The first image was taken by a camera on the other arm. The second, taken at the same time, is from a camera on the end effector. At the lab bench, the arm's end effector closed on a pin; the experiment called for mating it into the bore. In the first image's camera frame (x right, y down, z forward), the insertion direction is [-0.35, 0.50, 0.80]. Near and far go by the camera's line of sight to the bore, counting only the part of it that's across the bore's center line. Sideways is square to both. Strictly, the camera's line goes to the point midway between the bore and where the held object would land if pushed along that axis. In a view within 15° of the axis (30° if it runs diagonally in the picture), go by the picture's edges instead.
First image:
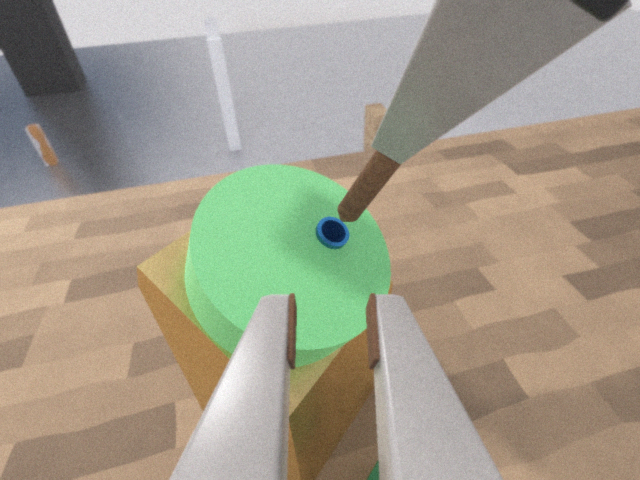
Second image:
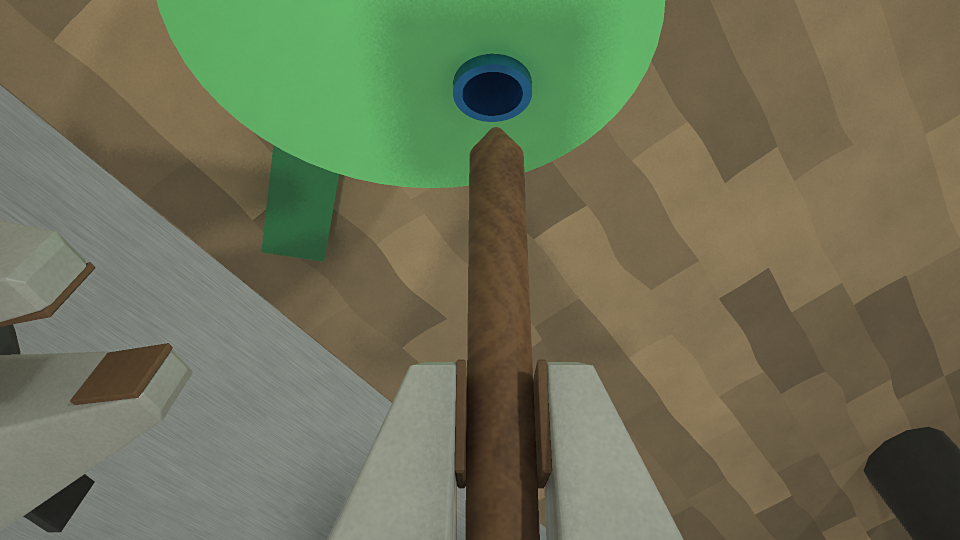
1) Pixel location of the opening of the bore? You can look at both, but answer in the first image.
[333, 231]
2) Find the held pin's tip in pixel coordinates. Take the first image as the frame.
[342, 219]
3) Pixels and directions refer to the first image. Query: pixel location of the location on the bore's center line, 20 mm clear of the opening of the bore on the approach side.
[351, 207]
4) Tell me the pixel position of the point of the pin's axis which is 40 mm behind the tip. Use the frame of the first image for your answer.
[385, 161]
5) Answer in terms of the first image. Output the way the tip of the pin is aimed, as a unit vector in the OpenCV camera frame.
[-0.35, 0.50, 0.80]
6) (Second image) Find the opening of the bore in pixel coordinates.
[492, 94]
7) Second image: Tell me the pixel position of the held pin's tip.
[496, 131]
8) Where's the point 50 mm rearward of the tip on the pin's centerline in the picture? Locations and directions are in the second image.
[499, 369]
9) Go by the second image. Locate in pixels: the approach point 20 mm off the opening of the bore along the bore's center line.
[493, 171]
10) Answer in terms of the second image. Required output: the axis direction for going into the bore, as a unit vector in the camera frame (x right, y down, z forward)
[0.00, -0.87, 0.49]
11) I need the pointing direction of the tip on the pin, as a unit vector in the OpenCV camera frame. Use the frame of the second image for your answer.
[0.00, -0.87, 0.49]
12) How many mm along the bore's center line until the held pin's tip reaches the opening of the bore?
9.7 mm
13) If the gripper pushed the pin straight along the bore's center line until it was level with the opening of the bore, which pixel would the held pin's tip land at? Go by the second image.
[495, 95]
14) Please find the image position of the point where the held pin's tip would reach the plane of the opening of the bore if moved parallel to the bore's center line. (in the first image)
[334, 230]
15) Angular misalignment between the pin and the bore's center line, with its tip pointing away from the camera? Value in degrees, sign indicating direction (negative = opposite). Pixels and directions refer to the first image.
0.0
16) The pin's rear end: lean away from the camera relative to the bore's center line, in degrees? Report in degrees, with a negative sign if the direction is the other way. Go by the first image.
0.0
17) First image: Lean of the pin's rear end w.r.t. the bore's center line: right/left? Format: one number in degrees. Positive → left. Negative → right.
0.0
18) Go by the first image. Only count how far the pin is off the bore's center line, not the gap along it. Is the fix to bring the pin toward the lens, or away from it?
Toward the lens, 0.7 mm.
